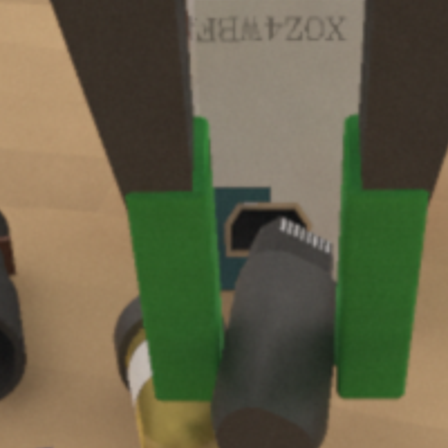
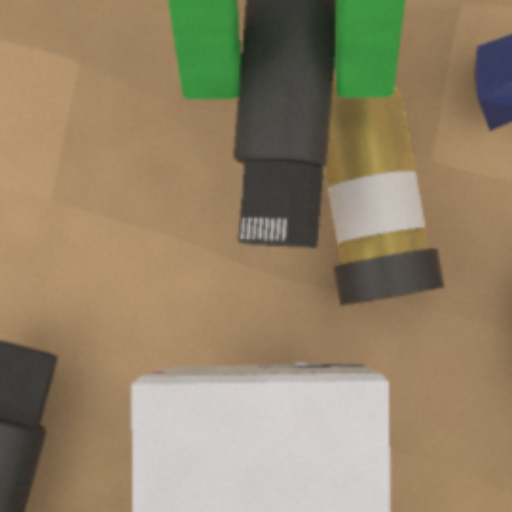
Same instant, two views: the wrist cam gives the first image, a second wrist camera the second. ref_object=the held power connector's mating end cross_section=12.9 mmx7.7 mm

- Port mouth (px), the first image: (268, 229)
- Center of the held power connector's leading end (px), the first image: (295, 248)
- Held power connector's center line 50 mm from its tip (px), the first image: (267, 427)
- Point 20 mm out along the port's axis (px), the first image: (268, 287)
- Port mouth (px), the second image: (300, 366)
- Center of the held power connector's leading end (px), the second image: (273, 244)
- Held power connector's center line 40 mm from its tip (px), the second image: (291, 9)
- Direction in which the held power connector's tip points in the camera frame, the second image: [-0.08, 1.00, -0.02]
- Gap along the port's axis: 20.8 mm
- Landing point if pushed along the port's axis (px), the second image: (274, 368)
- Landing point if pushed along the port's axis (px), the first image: (294, 190)

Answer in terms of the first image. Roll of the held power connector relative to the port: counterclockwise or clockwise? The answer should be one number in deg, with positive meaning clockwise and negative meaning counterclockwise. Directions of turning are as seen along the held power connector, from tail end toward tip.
26.9

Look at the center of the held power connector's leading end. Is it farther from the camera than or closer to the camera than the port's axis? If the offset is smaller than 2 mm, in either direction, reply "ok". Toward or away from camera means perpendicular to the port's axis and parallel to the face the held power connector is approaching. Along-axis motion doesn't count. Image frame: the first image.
Closer

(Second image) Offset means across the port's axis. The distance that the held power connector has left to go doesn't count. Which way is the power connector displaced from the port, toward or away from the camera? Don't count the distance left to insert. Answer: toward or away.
toward

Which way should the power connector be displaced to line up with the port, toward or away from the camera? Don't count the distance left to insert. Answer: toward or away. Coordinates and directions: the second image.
away
